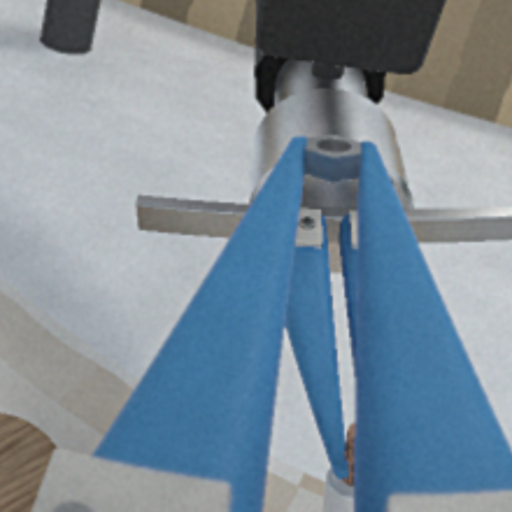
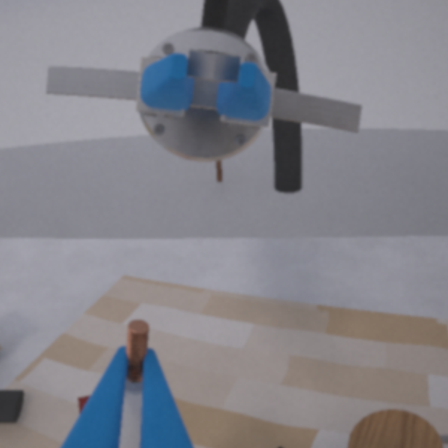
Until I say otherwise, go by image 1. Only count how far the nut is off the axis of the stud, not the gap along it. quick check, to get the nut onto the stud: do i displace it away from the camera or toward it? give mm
toward the camera, 4 mm

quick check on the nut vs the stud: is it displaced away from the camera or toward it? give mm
away from the camera, 4 mm

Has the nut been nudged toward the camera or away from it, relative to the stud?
Away from it

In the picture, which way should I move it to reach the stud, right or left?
right

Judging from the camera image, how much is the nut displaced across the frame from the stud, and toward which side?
11 mm toward the left

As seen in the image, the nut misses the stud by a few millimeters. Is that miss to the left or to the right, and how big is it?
To the left, 11 mm
